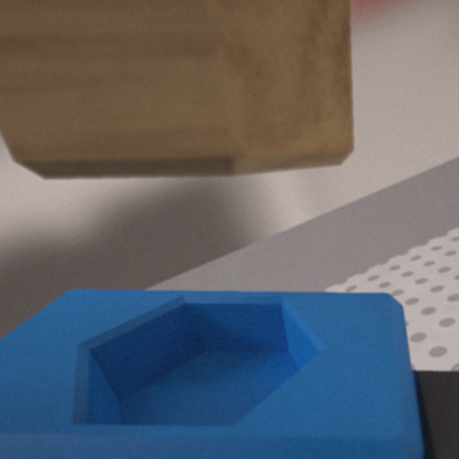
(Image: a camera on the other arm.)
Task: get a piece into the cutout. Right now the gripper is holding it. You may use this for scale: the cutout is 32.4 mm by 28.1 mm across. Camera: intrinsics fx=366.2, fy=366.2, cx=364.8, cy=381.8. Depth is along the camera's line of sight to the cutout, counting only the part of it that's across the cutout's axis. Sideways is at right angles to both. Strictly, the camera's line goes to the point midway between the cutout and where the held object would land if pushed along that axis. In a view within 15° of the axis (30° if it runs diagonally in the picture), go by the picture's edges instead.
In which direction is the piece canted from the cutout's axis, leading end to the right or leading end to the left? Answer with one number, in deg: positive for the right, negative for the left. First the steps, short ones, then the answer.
Leading end at (202, 168)
10 mm back along its center line: (171, 30)
If it were straight, that would be at (168, 28)
The difference has a component of 3.7 px to the right
At about 13.04 px/mm, that's 3.7 / 13.04 = 0.3 mm
Its back end leans asin(0.3 / 10) = 2° that way, so its leading end points to the left
Final answer: -2

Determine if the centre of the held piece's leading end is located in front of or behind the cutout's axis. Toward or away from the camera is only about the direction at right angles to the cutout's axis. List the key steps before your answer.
Leading end at (202, 168), cutout at (202, 346)
Gap along the axis ≈ 21.6 mm
Pushed straight in, it lands at (246, 347)
Its miss has a component of 11.3 px toward the viewer
Scale that way ≈ 3.93 px/mm
Offset = 11.3 / 3.93 = 2.9 mm
Final answer: in front

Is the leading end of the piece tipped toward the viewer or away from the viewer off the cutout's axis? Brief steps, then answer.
If it were straight, the piece would be seen about 81° from end-on
It's seen about 88° from end-on
Its back end leans 88 - 81 = 7° away from the viewer, so its leading end points toward the viewer
Final answer: toward
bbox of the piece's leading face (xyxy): [48, 161, 333, 179]
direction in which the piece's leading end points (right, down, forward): [0.02, 0.84, 0.55]
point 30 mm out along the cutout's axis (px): (103, 53)
